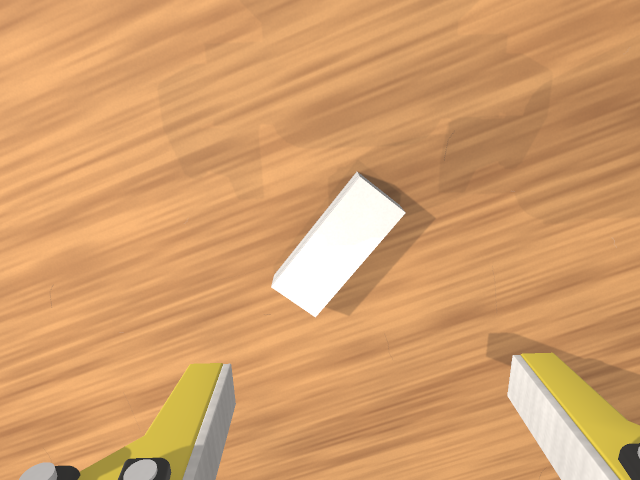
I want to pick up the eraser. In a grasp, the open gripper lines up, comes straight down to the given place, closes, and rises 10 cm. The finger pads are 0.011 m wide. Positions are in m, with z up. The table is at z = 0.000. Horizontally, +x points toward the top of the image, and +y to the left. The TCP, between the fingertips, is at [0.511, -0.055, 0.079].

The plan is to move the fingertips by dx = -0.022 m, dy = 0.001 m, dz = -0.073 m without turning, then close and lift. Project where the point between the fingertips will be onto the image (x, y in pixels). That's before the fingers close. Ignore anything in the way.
[343, 310]

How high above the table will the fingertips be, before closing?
0.005 m

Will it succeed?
No.
